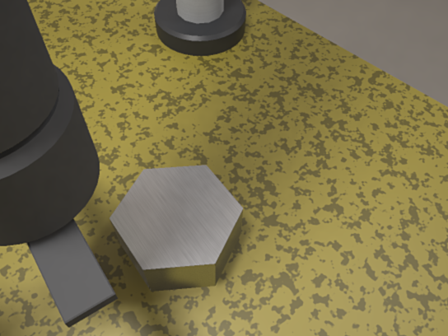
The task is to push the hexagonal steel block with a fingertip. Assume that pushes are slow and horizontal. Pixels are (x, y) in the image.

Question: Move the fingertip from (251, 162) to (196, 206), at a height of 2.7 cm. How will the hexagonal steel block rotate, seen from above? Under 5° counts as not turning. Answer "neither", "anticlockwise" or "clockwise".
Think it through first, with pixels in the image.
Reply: In the image, it goes mostly left.
The center of mass is at (179, 226). Projected to the push's height, it's at (178, 220).
The push's line passes through the center of mass.
Pushing left, through the center of mass, slides it with almost no turn.
Answer: neither
